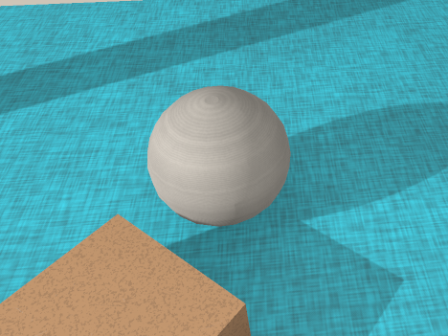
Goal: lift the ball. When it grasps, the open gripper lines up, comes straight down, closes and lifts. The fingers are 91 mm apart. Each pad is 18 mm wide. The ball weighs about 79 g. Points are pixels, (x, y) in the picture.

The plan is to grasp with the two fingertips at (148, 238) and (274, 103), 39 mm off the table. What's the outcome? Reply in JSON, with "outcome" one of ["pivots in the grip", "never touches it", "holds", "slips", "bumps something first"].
{"outcome": "holds"}
